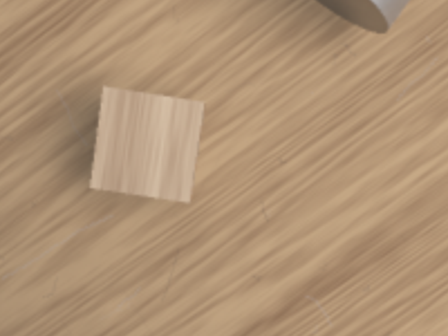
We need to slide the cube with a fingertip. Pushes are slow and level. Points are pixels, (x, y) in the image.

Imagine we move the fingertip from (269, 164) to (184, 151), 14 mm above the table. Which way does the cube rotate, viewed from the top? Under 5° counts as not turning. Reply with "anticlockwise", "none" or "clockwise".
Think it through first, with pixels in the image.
In the image, it goes mostly left.
The center of mass is at (150, 146).
The push's line passes through the center of mass.
Pushing left, through the center of mass, slides it with almost no turn.
Answer: none
